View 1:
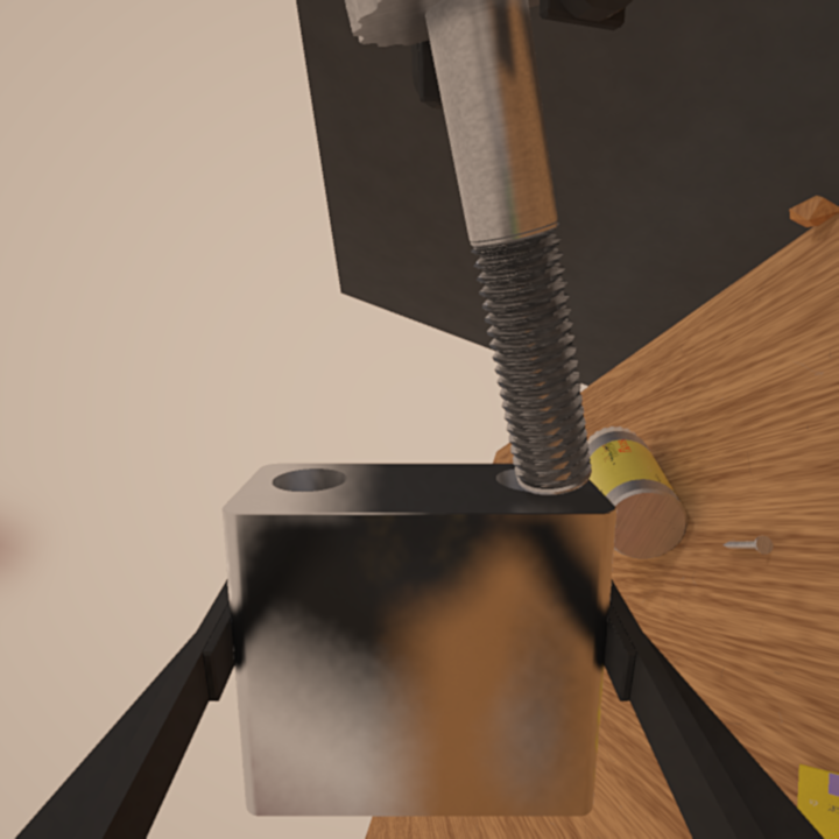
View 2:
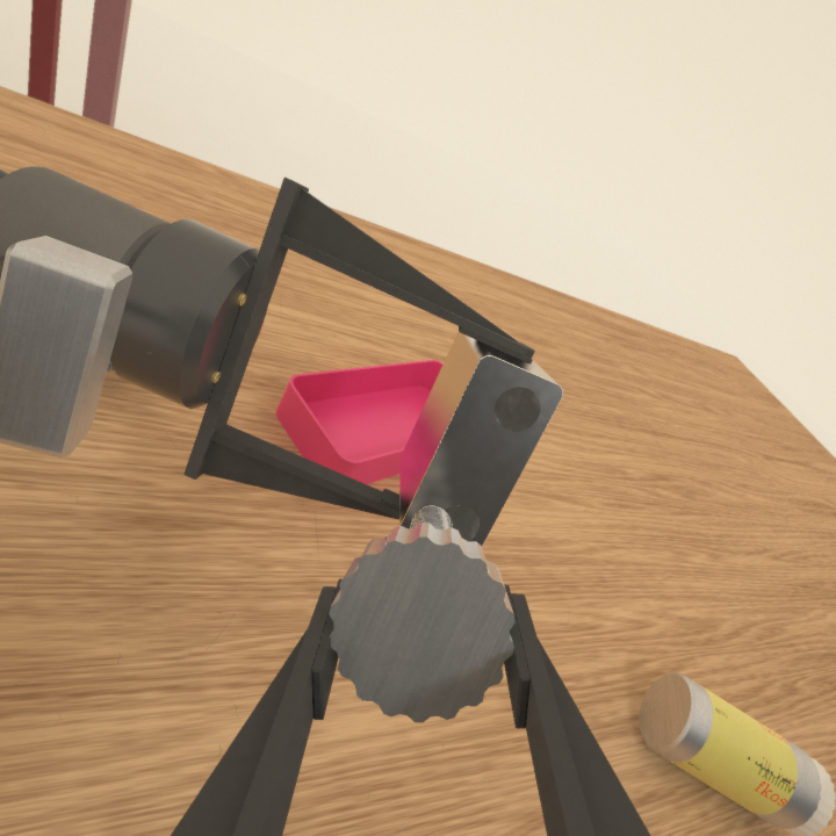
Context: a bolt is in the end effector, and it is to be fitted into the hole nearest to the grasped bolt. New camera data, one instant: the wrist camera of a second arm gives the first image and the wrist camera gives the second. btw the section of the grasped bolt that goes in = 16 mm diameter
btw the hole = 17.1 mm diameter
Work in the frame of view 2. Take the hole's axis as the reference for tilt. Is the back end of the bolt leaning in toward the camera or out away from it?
toward
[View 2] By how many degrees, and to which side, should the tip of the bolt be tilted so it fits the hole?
2° to the left
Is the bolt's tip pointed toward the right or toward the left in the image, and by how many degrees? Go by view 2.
Toward the right, 2°
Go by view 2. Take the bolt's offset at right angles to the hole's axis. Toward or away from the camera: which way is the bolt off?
Toward the camera
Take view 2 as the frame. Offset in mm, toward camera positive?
3.9 mm
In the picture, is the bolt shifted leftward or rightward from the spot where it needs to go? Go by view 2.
It's shifted leftward.
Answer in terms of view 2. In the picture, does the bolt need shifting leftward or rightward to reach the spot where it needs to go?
It needs shifting rightward.
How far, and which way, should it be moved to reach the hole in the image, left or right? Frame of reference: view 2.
10.0 mm right
